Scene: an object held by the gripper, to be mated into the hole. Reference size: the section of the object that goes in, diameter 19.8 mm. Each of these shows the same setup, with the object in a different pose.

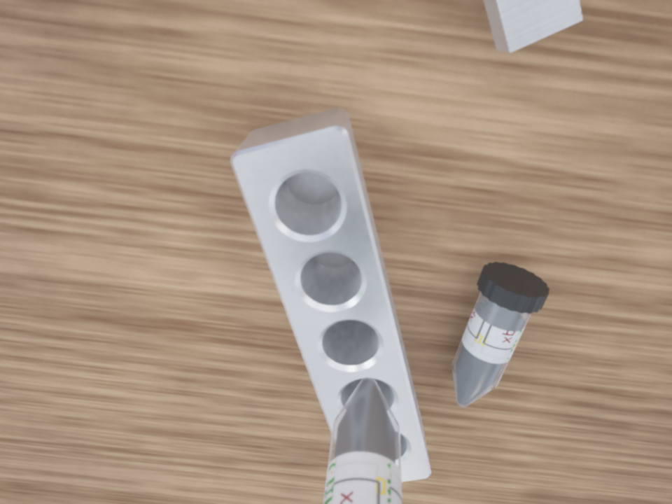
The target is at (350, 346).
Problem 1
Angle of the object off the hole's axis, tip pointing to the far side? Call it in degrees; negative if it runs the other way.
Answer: -5

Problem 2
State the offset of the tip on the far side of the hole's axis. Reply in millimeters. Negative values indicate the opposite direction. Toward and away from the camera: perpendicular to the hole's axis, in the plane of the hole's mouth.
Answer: 0.6
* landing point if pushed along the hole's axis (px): (366, 347)
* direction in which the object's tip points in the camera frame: [0.10, -0.54, 0.84]

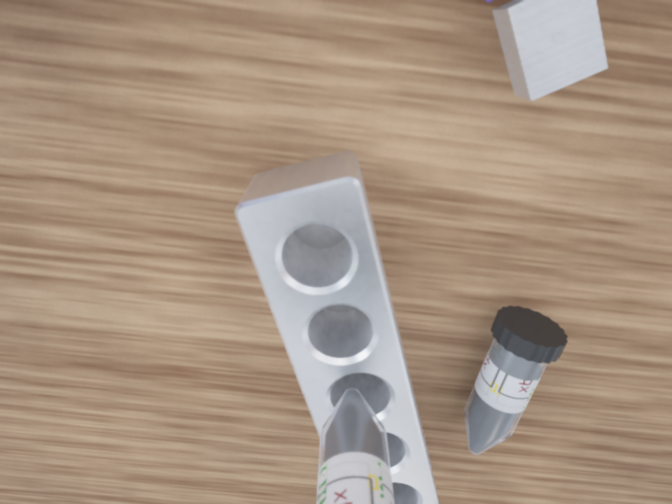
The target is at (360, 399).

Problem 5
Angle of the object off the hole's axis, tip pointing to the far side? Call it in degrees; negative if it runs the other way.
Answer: 0

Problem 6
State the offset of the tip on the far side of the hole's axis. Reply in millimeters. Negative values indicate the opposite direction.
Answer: -5.0
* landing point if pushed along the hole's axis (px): (351, 388)
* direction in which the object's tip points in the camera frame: [0.01, -0.44, 0.90]

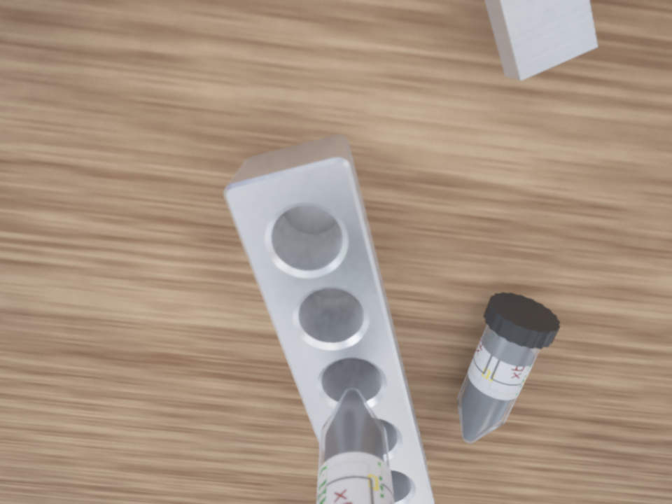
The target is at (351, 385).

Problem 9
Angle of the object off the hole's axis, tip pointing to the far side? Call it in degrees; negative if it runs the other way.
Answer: 0

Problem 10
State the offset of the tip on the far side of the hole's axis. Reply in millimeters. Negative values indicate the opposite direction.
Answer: 0.0
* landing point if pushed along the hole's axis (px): (351, 385)
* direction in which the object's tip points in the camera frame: [0.01, -0.44, 0.90]

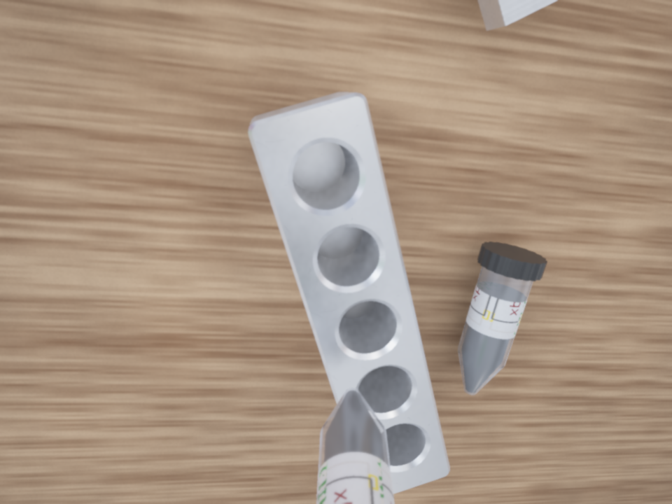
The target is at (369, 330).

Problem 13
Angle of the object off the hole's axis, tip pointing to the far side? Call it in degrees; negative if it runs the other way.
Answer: -3

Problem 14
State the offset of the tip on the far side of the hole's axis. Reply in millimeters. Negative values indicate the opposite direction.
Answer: 12.9
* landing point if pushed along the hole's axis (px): (345, 371)
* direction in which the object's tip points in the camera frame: [0.01, -0.44, 0.90]
